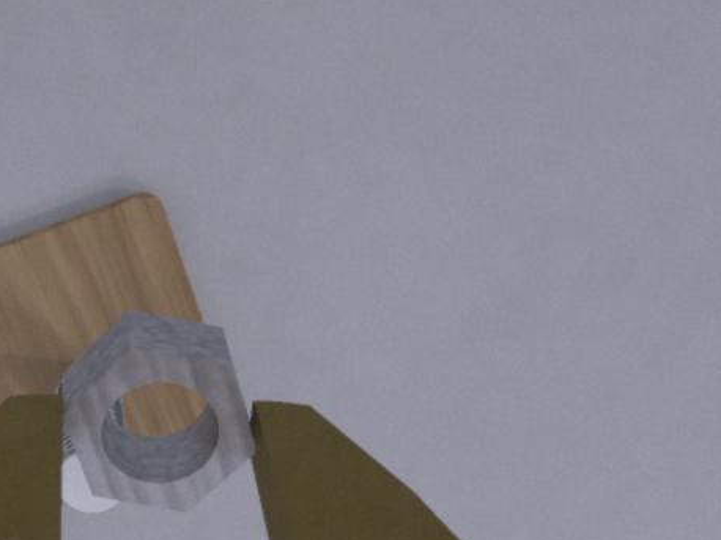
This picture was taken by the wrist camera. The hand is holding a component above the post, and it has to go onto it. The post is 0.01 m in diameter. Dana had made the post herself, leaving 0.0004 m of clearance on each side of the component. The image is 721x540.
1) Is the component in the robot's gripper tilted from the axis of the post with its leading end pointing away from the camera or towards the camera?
towards
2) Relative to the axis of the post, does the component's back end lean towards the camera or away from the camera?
away
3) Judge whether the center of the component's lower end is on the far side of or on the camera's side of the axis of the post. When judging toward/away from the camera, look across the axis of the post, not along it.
camera's side
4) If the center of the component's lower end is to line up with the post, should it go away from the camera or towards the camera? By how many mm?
25 mm away
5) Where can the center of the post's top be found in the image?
[92, 482]
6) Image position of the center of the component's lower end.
[154, 389]
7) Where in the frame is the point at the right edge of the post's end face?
[129, 479]
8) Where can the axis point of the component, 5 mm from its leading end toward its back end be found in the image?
[157, 414]
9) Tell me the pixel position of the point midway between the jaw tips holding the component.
[156, 416]
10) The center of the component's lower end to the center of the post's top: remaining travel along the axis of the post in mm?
27 mm
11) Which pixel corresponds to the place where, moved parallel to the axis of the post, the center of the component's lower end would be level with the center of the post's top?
[140, 294]
